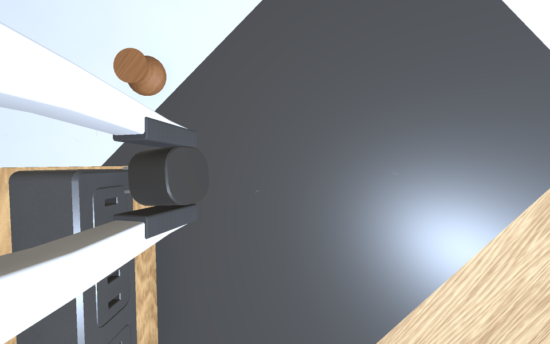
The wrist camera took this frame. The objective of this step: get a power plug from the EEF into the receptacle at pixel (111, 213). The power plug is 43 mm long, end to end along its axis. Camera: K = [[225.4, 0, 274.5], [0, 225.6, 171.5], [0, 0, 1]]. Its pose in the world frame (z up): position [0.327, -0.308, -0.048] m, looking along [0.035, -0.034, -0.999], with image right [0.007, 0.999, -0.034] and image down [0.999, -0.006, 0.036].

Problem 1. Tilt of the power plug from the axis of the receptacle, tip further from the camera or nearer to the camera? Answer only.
further
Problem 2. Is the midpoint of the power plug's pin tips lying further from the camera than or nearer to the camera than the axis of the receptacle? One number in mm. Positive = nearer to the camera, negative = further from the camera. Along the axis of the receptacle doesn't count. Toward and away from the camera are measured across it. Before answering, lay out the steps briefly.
Tip at (128, 179), receptacle at (111, 213)
Gap along the axis ≈ 2.5 mm
Pushed straight in, it lands at (124, 179)
Its miss has a component of 10.2 px further from the camera
Scale that way ≈ 1.37 px/mm
Offset = 10.2 / 1.37 = 7.4 mm
Answer: -7.4
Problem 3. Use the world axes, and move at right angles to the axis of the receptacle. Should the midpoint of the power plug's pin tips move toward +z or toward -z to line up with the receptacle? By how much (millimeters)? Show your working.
Move toward the bottom of the picture ≈ 17.9 mm, along [0.99, 0.00, 0.14]
Move further from the camera ≈ -7.4 mm, along [0.14, 0.00, -0.99]
z: 17.9 × 0.14 + -7.4 × -0.99 = 9.8 mm
Answer: +z, 9.8 mm
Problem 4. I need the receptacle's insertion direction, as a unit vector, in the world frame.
[0.00, -1.00, 0.00]
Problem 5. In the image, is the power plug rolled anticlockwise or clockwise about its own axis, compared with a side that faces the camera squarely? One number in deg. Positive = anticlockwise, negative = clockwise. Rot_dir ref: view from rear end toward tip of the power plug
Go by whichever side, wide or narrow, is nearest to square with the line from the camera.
-2
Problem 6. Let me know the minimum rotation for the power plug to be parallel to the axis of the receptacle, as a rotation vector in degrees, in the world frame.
[-20, 0, -4]
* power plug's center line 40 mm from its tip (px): (185, 175)
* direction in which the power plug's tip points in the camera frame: [-0.93, 0.07, 0.37]
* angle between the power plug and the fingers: 82°
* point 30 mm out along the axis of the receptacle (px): (169, 214)
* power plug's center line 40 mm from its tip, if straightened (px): (200, 179)
